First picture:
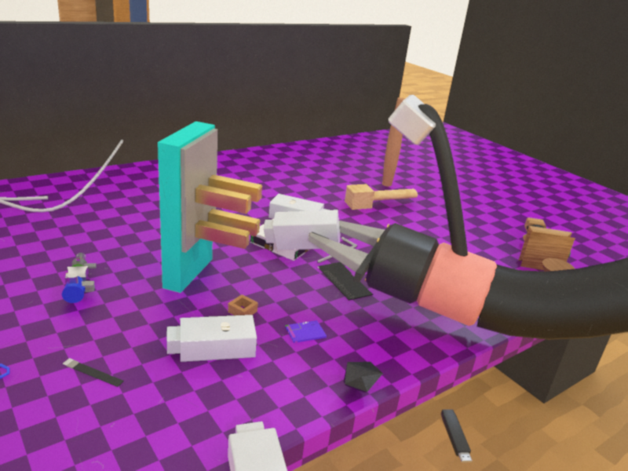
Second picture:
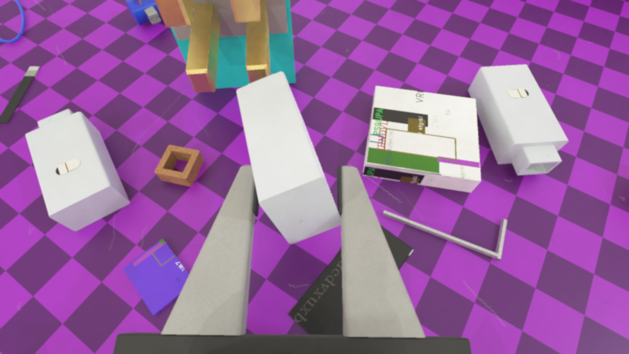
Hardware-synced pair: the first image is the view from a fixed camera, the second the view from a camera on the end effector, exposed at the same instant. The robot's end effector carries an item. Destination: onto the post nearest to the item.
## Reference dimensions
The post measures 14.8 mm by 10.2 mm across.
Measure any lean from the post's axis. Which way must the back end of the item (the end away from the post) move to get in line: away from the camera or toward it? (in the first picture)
Toward it
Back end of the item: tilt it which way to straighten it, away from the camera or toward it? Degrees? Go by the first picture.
Toward the camera, 4°
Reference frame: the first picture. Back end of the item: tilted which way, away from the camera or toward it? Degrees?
Away from the camera, 4°
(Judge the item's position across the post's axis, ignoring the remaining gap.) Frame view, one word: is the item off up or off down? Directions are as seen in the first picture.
down
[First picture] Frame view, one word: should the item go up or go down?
up
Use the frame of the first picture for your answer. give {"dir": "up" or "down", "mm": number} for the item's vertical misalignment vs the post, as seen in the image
{"dir": "down", "mm": 1.6}
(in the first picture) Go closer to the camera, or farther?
Closer.
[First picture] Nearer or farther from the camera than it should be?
farther
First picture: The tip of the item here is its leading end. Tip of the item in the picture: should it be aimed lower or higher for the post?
higher
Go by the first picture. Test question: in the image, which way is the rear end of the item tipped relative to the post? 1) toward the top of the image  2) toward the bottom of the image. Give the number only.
1
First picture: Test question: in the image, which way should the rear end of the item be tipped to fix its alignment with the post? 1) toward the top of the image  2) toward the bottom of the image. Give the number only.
2
